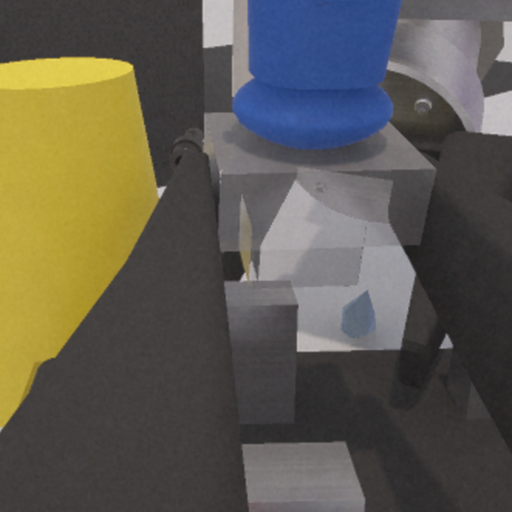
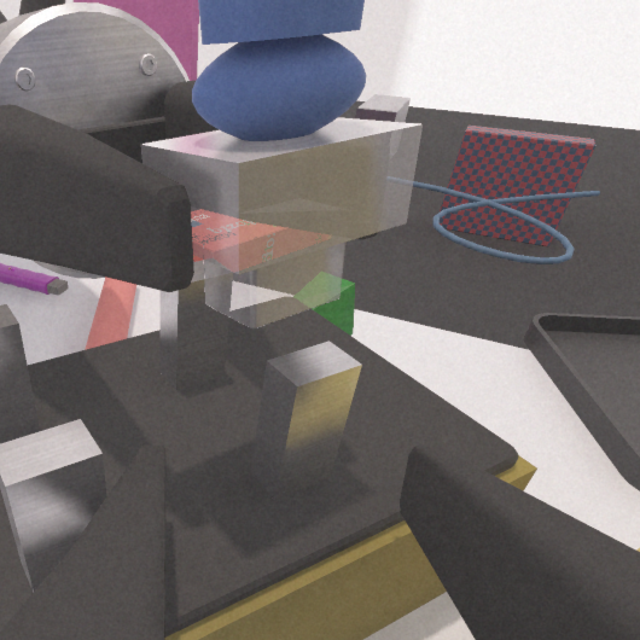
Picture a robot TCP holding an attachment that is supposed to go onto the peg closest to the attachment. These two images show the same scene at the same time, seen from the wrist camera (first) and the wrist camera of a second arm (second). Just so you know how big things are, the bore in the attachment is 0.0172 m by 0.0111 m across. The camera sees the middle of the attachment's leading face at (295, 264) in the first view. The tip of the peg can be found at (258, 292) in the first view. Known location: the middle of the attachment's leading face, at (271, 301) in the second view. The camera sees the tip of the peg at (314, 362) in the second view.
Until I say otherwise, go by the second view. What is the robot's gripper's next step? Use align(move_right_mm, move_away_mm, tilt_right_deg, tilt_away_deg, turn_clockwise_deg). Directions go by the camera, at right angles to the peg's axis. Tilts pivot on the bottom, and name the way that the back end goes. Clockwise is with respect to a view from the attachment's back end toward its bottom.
align(9.9, -1.3, 6, -4, 3)
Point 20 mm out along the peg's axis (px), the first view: (259, 210)
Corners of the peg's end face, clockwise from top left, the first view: (220, 281), (290, 279), (298, 304), (223, 306)
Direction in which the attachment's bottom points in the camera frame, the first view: [0.00, 0.91, 0.42]
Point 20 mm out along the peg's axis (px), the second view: (334, 266)
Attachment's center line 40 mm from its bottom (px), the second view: (280, 44)
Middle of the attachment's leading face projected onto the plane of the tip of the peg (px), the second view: (264, 351)
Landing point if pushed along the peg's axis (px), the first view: (293, 312)

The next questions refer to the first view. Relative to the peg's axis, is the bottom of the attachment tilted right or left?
Left

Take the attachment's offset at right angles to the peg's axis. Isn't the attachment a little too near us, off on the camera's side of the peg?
Yes

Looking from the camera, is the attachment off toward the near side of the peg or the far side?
Near side
